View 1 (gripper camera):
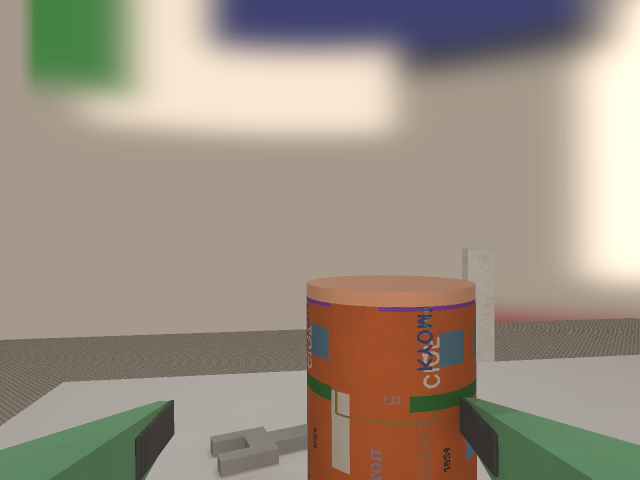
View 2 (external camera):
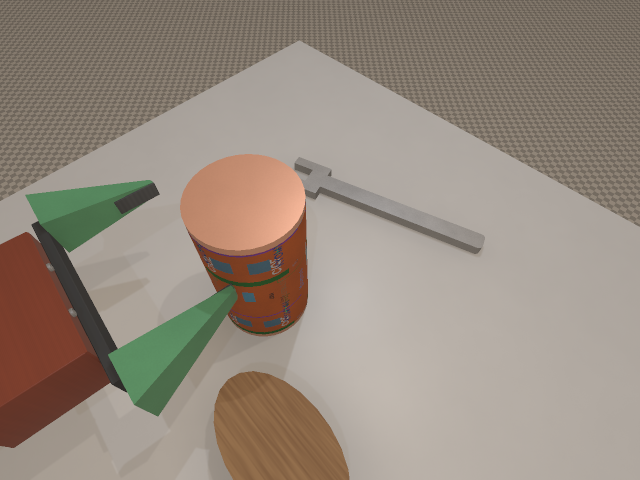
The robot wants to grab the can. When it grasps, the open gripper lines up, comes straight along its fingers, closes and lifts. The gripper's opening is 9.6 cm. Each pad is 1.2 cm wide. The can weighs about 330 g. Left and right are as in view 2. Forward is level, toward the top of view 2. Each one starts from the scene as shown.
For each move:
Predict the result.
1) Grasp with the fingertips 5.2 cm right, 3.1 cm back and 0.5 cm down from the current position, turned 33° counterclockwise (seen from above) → It slips out as the fingers close.
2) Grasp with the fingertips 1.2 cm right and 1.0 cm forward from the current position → A finger hits the can on the way in.
